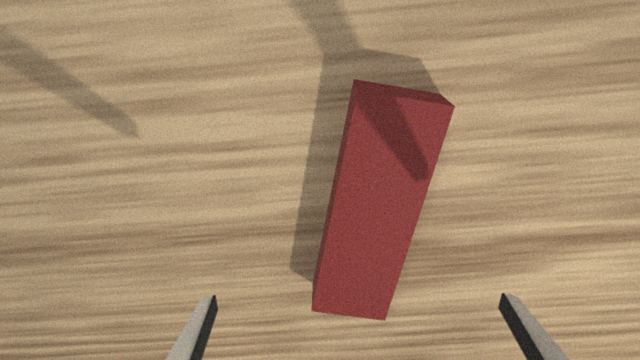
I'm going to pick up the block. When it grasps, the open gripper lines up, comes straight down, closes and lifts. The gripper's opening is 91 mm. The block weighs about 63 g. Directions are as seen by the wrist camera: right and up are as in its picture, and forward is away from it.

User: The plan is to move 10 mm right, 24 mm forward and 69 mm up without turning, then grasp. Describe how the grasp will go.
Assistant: It's held firmly, and lifts cleanly.
